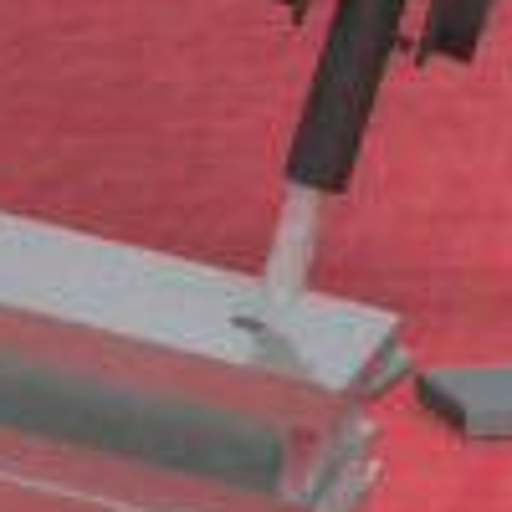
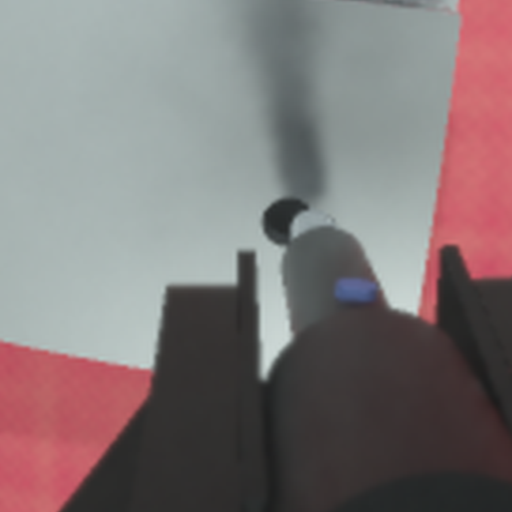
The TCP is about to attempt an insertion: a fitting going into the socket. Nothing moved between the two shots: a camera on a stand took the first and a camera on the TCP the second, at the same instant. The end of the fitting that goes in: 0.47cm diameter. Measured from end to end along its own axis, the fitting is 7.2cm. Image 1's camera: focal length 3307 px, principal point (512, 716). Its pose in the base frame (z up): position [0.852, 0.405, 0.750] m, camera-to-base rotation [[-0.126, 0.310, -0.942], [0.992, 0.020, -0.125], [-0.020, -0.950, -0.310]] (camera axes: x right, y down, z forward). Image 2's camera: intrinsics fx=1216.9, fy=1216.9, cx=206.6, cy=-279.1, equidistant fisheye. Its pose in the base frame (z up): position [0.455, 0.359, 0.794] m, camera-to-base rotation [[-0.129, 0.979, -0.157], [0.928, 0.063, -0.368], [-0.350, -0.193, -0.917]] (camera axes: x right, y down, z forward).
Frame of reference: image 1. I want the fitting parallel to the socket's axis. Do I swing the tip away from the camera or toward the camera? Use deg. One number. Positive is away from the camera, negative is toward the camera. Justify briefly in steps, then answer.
If it were straight, the fitting would be seen about 77° from end-on
It's seen about 78° from end-on
Its back end leans 78 - 77 = 1° away from the camera, so its tip points toward the camera
=> 1
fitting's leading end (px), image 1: (278, 297)
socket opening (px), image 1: (249, 324)
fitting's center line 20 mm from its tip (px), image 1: (330, 130)
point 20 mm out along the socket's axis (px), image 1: (284, 153)
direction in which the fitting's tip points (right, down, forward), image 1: [-0.32, 0.90, 0.31]
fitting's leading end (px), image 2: (313, 231)
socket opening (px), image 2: (288, 222)
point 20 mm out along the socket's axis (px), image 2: (276, 277)
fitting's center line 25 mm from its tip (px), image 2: (335, 303)
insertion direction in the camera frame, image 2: [0.11, 0.17, 0.98]
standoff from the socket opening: 3.8 mm
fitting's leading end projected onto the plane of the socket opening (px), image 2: (314, 222)
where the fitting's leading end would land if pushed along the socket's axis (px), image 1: (271, 329)
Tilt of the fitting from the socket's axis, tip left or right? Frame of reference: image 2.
left
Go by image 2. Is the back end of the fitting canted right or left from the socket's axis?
right
